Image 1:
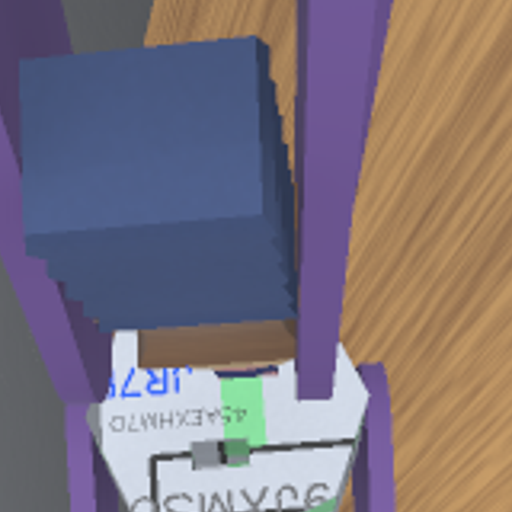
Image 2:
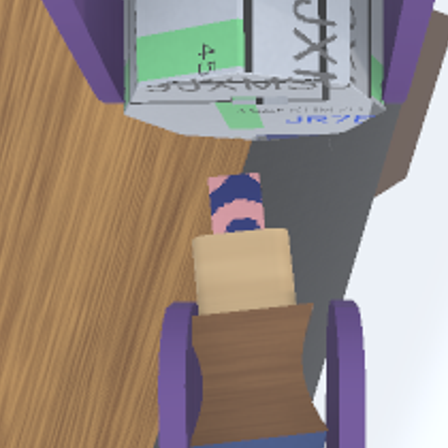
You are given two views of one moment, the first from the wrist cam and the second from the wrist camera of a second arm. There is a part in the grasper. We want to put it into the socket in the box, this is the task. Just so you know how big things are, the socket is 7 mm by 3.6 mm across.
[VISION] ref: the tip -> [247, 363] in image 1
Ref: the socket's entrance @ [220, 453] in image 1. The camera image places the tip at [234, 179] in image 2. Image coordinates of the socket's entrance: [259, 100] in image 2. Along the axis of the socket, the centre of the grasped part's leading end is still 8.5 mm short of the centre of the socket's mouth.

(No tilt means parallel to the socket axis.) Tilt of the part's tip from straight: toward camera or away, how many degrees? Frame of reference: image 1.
Away, 12°
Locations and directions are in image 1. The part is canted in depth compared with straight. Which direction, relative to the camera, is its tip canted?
Away from the camera
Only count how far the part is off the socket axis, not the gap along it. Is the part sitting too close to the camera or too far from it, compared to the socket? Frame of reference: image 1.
Too far
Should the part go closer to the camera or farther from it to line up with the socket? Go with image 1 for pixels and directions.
Closer
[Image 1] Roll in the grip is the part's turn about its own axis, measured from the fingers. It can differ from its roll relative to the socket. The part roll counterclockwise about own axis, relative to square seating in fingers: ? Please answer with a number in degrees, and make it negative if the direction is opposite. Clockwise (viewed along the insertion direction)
2
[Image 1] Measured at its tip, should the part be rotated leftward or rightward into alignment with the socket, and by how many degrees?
Leftward, 7°
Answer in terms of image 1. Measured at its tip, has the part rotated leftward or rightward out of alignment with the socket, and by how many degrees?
Rightward, 7°
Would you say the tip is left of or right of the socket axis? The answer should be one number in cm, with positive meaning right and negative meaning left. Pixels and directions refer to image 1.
0.43
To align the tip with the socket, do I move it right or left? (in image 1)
left
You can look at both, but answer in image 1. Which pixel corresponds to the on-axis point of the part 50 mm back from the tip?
[153, 169]
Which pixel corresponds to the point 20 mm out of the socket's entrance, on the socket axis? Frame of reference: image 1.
[209, 378]
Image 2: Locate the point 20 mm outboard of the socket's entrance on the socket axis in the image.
[261, 263]
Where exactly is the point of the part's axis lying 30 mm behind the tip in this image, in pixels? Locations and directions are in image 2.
[257, 402]
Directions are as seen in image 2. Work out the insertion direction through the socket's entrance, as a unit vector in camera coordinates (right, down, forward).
[-0.01, -1.00, -0.05]
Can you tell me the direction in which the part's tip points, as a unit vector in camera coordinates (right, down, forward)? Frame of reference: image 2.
[-0.11, -0.98, 0.16]
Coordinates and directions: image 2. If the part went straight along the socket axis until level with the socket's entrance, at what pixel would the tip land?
[233, 115]
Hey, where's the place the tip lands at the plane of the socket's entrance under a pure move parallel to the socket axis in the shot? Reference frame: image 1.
[249, 395]
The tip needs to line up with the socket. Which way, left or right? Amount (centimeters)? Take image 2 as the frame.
right, 0.33 cm
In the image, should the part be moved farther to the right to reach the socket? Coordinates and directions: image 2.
Yes
